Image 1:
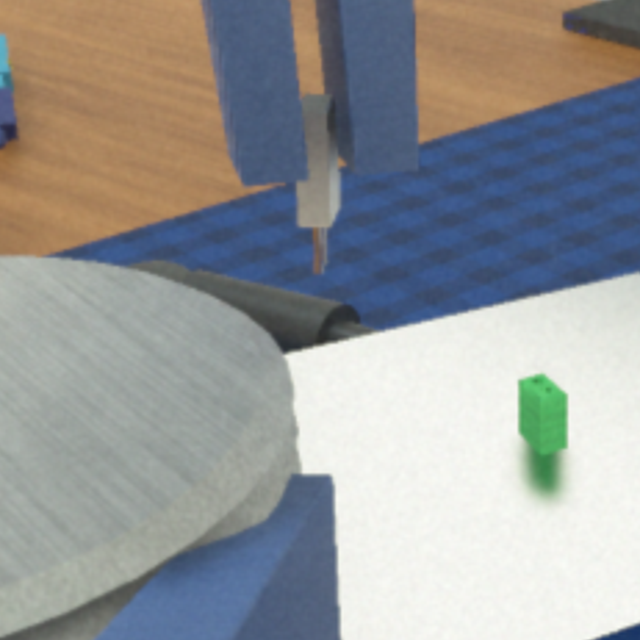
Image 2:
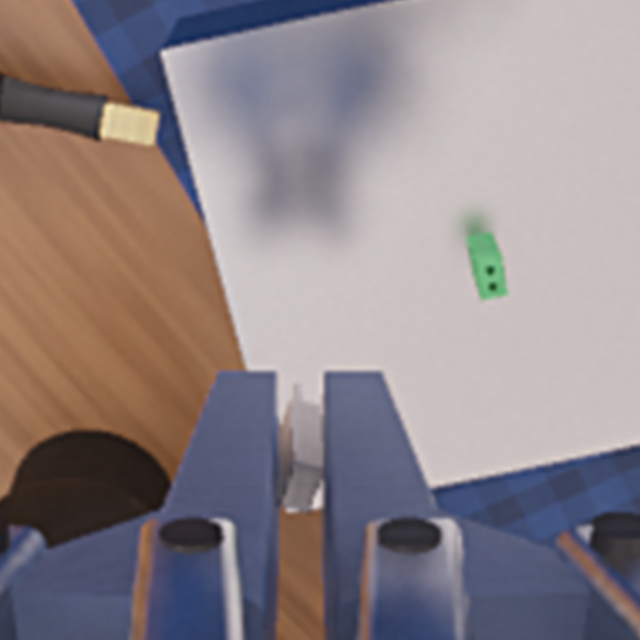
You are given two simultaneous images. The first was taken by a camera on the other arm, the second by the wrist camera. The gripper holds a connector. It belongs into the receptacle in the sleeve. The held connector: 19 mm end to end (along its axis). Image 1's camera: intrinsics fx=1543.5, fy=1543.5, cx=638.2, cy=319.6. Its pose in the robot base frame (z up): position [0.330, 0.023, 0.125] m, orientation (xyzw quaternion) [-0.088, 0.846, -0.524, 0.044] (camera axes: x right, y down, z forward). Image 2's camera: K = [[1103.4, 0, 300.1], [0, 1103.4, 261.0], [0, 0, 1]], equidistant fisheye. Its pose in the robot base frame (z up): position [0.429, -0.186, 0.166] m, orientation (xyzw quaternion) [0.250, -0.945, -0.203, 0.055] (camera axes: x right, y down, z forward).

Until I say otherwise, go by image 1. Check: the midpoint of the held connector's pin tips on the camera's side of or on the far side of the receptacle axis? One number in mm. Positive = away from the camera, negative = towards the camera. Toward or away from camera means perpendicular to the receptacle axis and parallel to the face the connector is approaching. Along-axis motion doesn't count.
-9.8

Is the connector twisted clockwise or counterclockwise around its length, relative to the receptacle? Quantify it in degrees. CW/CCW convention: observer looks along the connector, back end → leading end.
Hard to tell from this view: somewhere between 50 deg clockwise and 16 deg clockwise. I'd look again from closer, or from another side.

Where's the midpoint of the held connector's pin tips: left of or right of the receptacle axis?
Left

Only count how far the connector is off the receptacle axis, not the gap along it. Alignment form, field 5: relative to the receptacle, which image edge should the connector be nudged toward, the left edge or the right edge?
Right edge

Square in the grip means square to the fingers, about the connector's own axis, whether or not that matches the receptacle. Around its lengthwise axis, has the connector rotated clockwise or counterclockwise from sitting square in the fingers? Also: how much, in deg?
Unclear from this view: somewhere between 37 deg clockwise and 4 deg clockwise. A closer look or another angle would help.

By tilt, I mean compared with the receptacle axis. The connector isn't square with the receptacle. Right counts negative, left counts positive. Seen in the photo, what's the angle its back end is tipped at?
-2°

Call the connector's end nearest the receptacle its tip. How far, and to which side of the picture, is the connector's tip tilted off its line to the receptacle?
2° to the left

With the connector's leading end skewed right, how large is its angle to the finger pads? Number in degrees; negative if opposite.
-3
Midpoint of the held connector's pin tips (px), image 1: [321, 267]
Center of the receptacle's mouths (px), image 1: [542, 385]
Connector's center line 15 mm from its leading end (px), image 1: [316, 141]
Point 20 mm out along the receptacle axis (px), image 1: [540, 240]
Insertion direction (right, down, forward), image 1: [-0.02, 0.89, 0.45]
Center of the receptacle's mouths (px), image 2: [491, 278]
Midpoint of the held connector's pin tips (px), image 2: [294, 394]
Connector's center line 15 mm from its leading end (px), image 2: [300, 465]
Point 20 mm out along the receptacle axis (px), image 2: [517, 348]
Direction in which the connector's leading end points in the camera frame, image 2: [-0.04, -0.40, 0.91]
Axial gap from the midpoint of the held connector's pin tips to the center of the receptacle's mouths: 22.0 mm
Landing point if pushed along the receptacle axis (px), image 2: [295, 311]
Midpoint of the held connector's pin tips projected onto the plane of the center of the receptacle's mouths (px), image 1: [334, 435]
